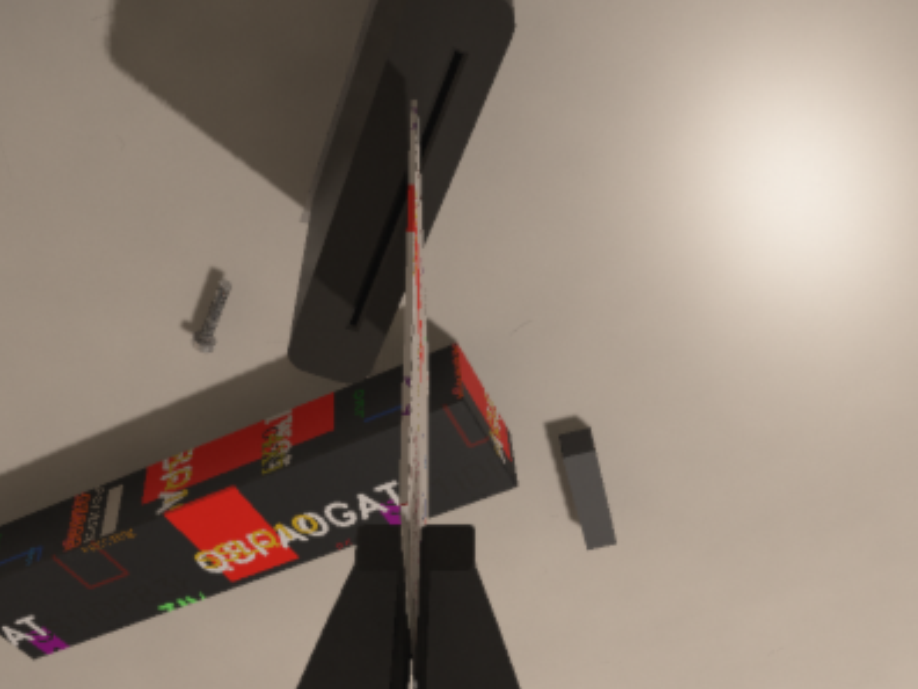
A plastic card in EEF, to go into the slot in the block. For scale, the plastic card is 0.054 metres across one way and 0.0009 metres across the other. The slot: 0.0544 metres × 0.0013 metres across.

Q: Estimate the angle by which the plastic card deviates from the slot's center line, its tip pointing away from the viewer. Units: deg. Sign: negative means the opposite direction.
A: 0

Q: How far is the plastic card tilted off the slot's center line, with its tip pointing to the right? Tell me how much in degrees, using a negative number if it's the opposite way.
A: -1

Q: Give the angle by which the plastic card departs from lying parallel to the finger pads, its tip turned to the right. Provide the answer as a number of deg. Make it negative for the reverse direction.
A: -1

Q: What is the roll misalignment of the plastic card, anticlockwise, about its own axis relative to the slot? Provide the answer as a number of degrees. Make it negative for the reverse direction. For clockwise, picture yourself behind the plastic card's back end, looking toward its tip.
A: 22

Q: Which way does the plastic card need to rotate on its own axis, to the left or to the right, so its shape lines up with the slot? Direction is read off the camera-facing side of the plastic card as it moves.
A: right

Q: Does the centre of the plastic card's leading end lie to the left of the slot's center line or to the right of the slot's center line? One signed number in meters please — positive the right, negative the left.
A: 0.004

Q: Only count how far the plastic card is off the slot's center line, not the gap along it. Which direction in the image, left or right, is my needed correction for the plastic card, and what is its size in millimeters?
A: Left, 4 mm

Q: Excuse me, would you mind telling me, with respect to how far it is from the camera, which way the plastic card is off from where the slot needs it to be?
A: Too far from the camera

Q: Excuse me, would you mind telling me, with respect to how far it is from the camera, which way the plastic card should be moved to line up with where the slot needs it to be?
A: Nearer the camera

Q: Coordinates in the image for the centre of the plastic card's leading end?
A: (420, 251)

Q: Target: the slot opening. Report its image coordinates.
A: (400, 204)

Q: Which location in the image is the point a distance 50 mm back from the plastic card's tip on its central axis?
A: (417, 452)

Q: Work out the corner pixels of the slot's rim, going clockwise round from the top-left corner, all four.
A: (452, 58), (461, 61), (357, 324), (350, 322)

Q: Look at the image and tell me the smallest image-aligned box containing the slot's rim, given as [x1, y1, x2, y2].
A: [350, 58, 461, 324]

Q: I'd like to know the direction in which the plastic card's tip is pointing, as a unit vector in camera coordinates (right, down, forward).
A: [-0.01, -0.74, 0.67]

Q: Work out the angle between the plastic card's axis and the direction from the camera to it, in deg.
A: 33°

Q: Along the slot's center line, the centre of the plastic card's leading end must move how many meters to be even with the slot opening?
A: 0.002 m

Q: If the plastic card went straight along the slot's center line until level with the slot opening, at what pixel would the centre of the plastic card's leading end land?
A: (421, 243)

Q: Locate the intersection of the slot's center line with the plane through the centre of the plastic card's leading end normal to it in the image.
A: (399, 212)

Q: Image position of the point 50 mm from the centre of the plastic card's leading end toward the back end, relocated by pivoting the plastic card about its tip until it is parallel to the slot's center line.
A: (412, 450)
